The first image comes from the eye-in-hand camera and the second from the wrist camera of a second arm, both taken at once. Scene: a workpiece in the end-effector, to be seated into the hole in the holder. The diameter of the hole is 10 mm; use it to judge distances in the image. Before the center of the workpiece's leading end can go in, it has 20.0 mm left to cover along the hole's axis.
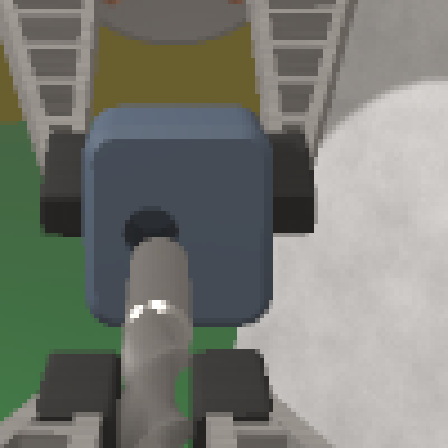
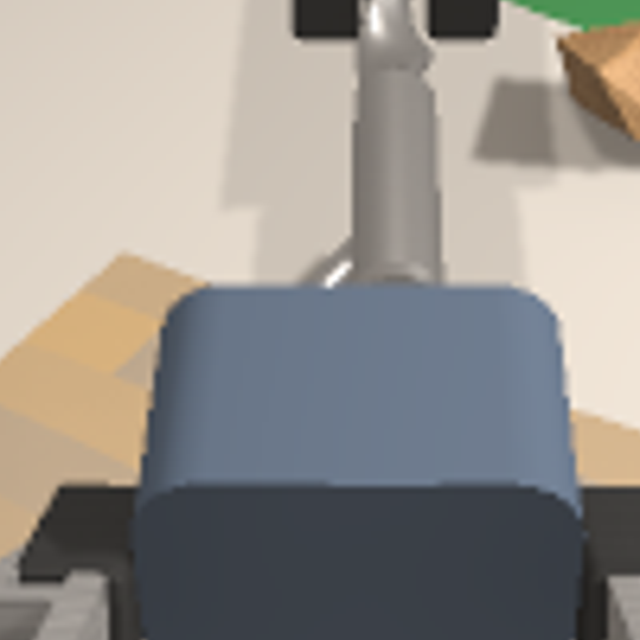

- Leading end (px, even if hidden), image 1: (159, 263)
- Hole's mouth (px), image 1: (151, 233)
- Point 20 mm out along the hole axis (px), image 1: (149, 262)
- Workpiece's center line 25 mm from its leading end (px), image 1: (158, 307)
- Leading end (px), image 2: (397, 304)
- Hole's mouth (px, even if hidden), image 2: (415, 437)
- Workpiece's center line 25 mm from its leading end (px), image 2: (395, 164)
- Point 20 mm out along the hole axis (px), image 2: (413, 303)
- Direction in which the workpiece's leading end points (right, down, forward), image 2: [0.00, 0.43, -0.90]
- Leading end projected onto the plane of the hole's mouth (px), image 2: (398, 438)
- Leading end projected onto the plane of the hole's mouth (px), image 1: (160, 234)

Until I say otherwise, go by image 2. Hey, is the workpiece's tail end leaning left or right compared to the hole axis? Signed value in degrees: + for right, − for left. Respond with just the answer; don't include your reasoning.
0.0

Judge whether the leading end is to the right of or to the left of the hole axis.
Left

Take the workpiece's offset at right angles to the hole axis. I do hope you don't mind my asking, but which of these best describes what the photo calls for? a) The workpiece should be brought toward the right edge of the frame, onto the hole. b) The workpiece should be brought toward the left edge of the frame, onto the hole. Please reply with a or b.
a

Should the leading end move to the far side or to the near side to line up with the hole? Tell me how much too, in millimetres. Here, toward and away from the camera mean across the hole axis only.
0.1 mm to the near side
